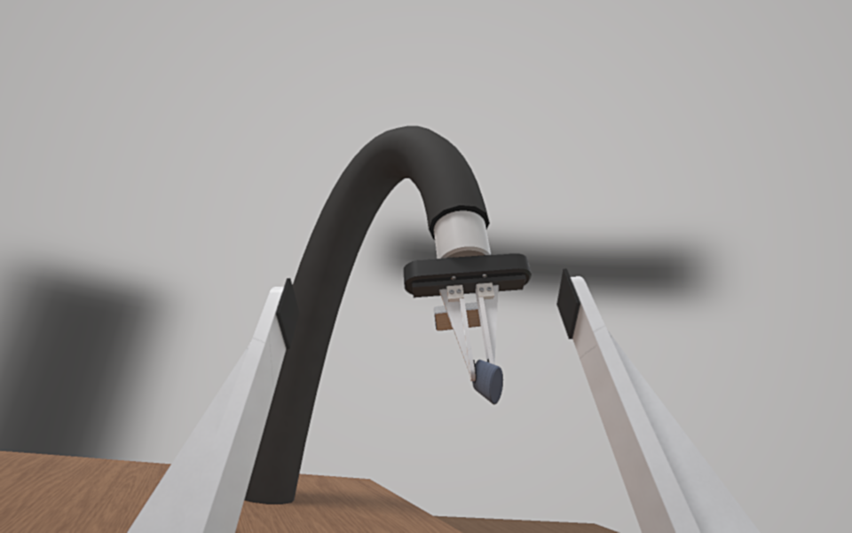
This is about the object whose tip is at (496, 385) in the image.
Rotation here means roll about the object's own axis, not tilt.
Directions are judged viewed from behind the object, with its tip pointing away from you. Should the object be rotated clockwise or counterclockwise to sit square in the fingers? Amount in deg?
12 degrees clockwise
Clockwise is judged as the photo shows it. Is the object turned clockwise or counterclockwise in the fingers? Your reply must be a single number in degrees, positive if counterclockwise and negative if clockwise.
-12
